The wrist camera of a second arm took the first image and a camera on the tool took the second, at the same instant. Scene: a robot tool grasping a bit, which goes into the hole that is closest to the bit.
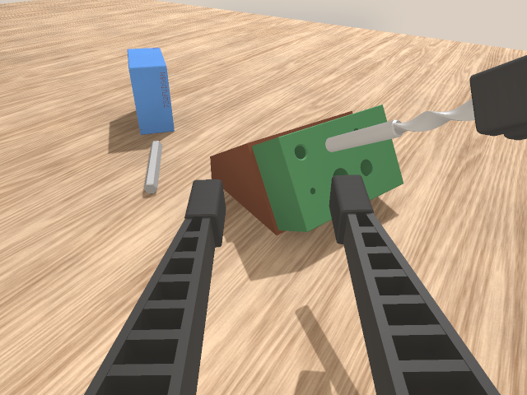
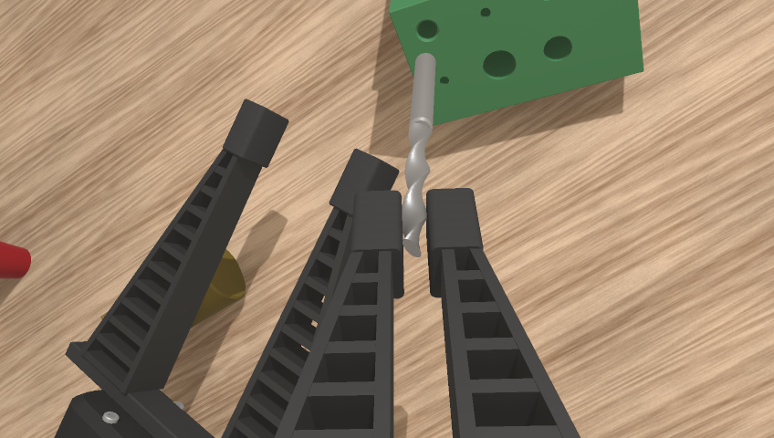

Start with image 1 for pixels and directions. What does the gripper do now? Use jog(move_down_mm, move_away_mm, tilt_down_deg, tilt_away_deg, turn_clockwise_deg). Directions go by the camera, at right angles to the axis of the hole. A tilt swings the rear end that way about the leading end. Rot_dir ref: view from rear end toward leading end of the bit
jog(0.0, -0.2, 0, 0, 0)
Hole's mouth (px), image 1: [301, 152]
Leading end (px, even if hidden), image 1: [330, 145]
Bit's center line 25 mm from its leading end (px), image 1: [374, 134]
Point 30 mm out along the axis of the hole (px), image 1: [344, 141]
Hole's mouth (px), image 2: [427, 30]
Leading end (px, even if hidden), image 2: [425, 61]
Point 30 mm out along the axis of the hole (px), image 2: [424, 76]
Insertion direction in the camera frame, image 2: [0.08, -0.69, 0.72]
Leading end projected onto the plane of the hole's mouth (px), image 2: [427, 30]
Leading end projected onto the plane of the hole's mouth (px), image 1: [301, 152]
